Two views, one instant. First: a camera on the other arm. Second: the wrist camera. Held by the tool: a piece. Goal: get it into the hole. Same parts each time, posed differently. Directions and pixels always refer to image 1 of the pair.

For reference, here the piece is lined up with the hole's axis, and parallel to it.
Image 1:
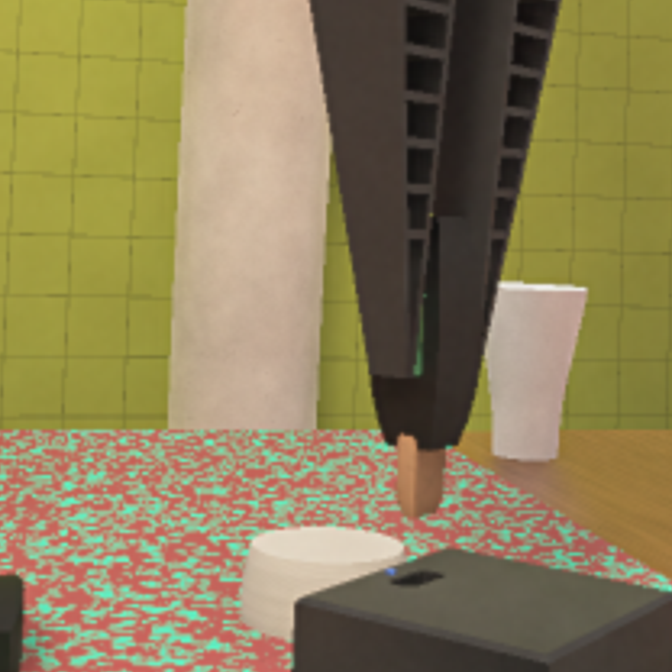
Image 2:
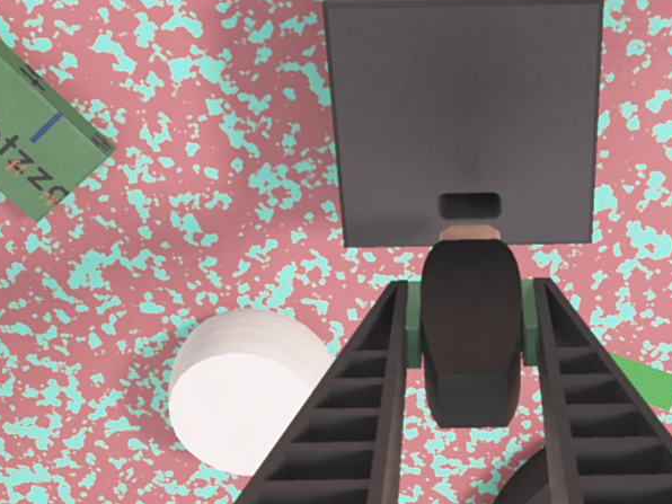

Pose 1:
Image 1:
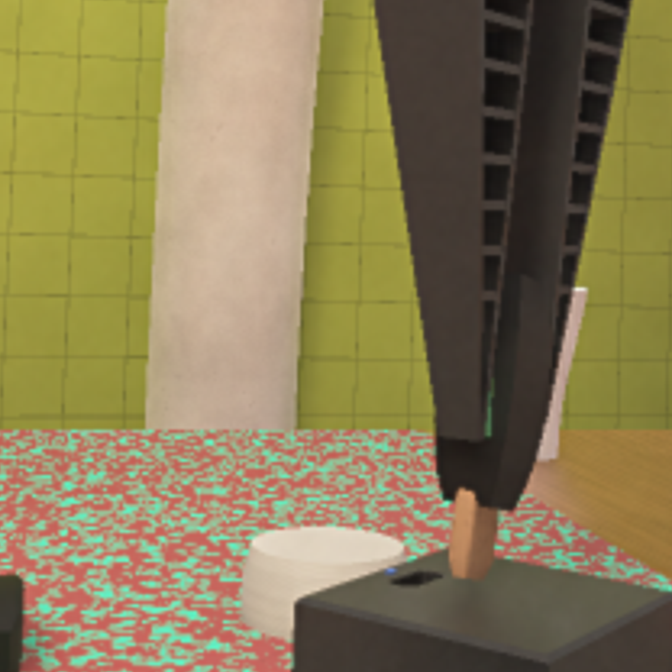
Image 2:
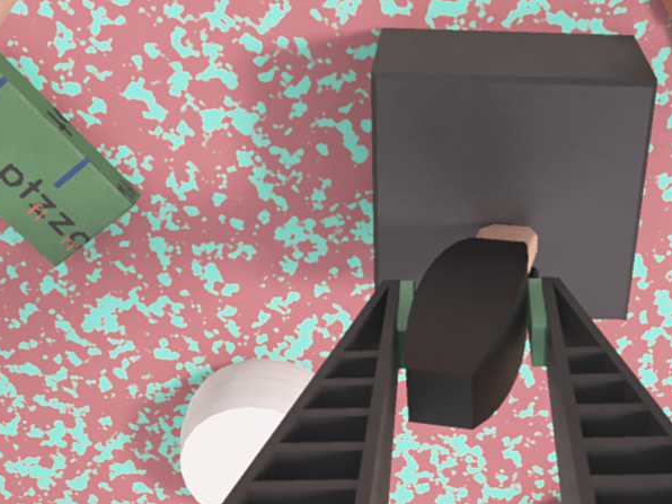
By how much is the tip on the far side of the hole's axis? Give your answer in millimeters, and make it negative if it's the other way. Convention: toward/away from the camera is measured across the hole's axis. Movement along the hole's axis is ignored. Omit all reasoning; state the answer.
-6.1

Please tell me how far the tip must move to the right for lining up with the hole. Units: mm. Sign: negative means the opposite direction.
-9.2

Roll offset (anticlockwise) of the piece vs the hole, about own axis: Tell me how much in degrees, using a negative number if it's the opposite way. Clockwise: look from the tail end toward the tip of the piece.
2.9

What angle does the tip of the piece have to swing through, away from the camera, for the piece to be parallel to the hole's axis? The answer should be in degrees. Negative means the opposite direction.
11.8

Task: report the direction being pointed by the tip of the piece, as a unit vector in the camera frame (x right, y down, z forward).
[-0.16, 0.96, -0.24]

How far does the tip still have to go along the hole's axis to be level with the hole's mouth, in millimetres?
2.1 mm
